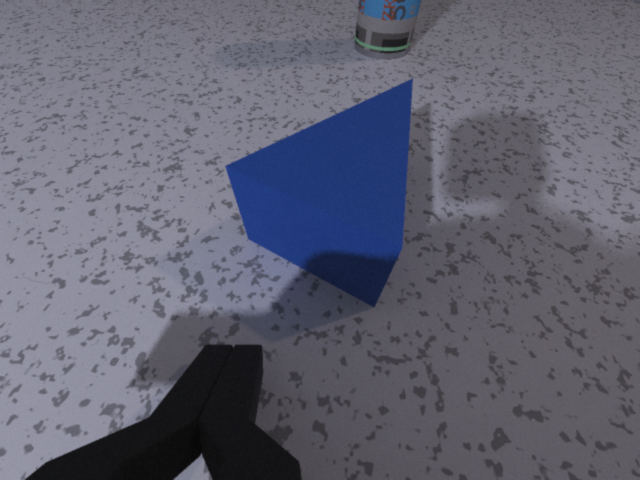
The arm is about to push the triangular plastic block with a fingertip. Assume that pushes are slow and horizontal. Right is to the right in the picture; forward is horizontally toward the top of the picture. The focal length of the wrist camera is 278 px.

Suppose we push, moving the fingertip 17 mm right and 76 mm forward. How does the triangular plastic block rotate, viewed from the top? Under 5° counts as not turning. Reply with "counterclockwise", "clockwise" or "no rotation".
clockwise

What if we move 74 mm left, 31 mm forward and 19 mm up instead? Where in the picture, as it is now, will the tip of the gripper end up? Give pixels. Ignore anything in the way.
[18, 251]

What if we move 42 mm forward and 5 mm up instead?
[249, 249]

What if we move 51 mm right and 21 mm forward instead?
[376, 303]

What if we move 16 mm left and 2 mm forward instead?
[189, 354]

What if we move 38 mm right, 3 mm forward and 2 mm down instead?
[345, 354]
